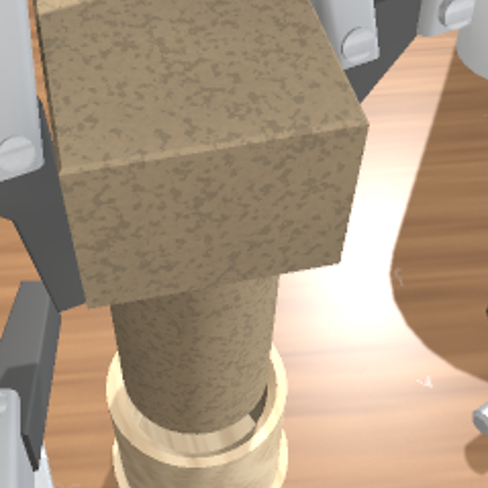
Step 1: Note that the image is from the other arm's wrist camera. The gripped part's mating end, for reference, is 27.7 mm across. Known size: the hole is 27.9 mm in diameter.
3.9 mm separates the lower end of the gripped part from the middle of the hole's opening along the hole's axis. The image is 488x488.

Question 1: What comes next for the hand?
It's lined up and straight, so guide it straight in.
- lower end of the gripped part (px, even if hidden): (195, 371)
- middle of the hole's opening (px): (196, 382)
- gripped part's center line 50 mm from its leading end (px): (189, 201)
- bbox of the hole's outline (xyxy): [125, 323, 267, 448]
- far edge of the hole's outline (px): (192, 323)
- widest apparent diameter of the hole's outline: 142 px
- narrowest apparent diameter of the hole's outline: 125 px
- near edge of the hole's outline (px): (200, 448)
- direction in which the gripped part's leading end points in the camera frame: [0.03, 0.59, 0.80]
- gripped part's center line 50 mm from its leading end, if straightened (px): (184, 195)
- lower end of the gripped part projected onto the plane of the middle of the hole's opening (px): (195, 382)
